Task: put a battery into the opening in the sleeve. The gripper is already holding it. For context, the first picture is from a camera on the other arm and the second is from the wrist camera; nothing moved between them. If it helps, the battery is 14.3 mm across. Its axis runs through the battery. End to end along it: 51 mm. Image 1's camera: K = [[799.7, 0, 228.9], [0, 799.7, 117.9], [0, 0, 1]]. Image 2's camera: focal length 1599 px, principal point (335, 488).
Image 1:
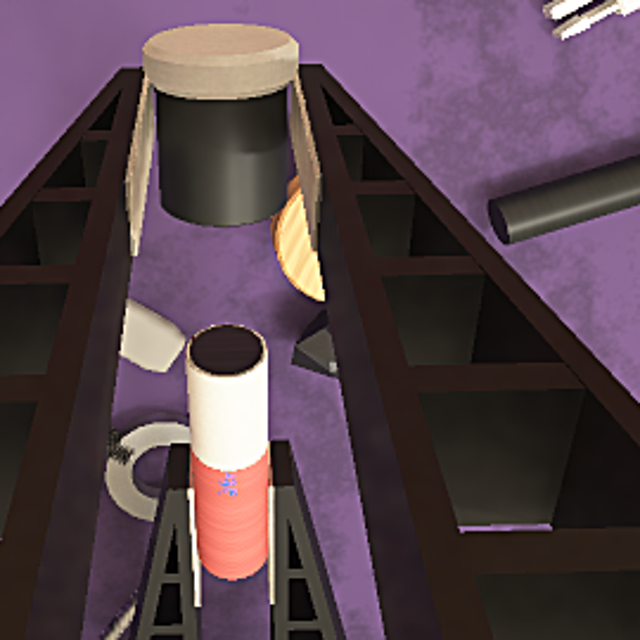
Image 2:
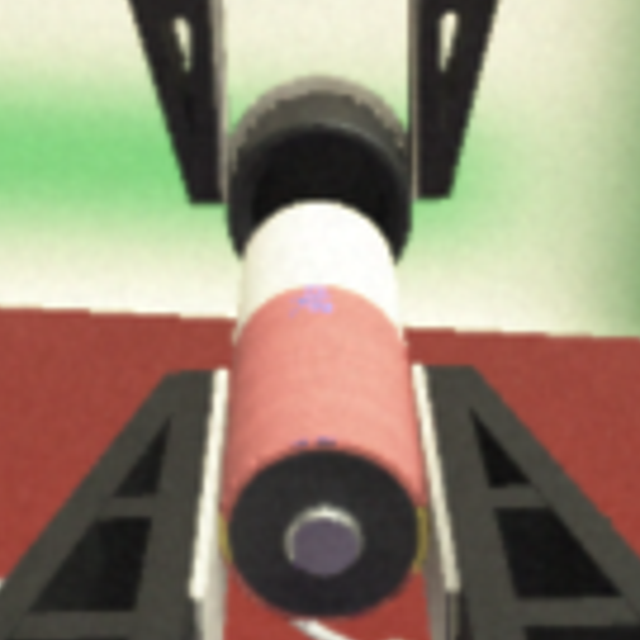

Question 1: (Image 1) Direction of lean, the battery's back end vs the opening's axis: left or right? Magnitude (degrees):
1° right
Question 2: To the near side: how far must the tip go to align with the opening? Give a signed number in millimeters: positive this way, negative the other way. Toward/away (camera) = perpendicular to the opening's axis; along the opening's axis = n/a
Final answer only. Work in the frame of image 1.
0
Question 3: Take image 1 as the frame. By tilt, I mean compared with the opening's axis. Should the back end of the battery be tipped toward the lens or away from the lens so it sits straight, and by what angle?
Toward the lens, 6°
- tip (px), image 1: (226, 348)
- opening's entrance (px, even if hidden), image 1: (223, 199)
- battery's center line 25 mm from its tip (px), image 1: (229, 454)
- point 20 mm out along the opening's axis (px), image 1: (225, 306)
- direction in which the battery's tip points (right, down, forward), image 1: [-0.03, -0.91, -0.41]
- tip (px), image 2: (317, 276)
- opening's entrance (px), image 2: (319, 215)
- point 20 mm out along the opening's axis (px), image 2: (318, 259)
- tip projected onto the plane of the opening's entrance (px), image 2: (318, 211)
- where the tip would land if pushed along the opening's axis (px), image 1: (223, 200)
